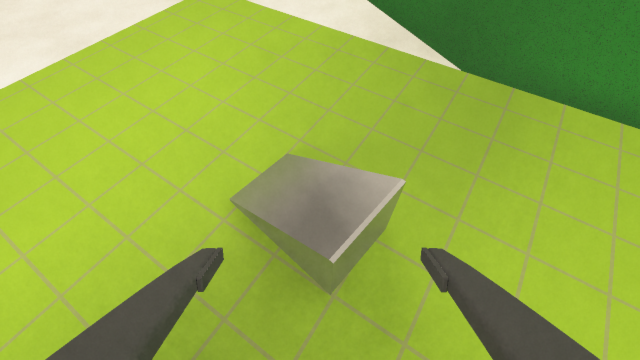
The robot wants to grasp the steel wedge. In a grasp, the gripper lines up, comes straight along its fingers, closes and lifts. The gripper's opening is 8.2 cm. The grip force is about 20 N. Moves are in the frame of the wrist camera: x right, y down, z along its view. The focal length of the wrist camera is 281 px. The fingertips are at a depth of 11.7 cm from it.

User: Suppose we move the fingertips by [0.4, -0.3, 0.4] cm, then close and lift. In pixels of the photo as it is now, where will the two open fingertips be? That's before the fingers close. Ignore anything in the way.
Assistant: [235, 244] and [425, 244]

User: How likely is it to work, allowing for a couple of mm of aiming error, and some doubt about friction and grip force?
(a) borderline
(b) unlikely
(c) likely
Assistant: b
